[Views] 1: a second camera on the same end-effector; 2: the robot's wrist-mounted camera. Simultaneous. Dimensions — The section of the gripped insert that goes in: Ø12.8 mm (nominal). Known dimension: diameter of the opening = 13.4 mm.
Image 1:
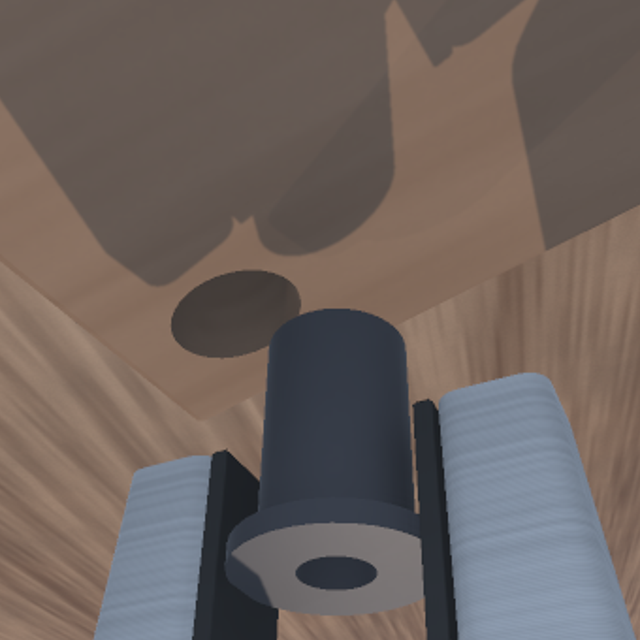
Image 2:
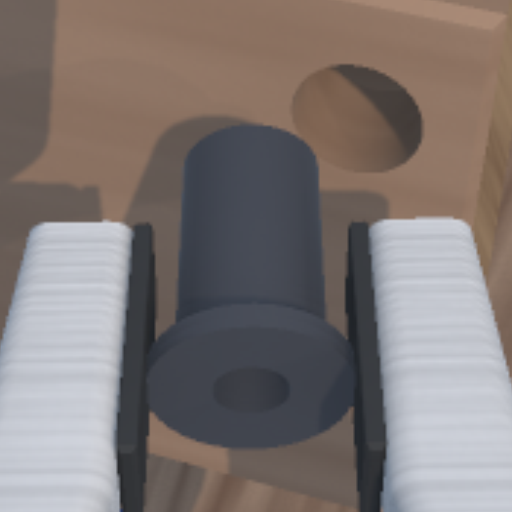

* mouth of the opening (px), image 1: (237, 316)
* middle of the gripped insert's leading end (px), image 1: (337, 353)
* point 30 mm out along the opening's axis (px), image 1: (319, 591)
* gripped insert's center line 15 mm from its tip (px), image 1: (336, 496)
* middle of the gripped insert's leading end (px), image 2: (250, 170)
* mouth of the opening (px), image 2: (356, 119)
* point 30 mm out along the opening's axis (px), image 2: (287, 366)
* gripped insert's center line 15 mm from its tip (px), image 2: (251, 314)
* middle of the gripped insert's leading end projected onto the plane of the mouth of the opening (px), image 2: (275, 104)
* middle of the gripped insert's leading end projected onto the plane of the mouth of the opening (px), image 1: (309, 277)

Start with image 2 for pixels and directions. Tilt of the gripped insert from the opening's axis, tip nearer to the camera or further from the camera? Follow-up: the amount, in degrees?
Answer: 5° nearer

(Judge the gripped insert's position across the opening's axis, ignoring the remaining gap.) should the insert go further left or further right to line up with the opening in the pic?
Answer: further right

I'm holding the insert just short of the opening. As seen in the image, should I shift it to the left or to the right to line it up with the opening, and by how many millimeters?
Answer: To the right, 8.2 mm
